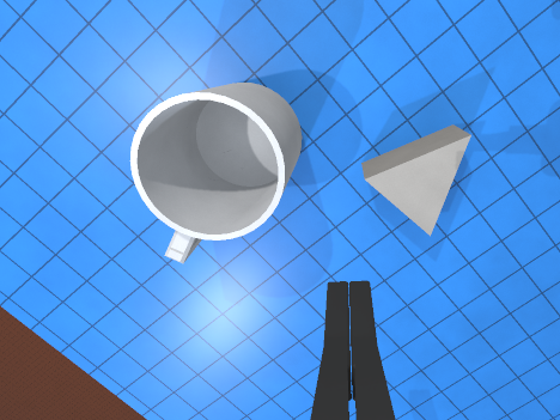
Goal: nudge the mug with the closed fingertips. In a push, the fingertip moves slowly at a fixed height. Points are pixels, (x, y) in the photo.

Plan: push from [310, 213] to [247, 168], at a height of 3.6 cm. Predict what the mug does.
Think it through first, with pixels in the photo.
In the photo, it goes mostly left.
The center of mass is at [230, 157].
The push's line passes through the center of mass.
Pushing left, through the center of mass, slides it with almost no turn.
Answer: It slides along with almost no turn.
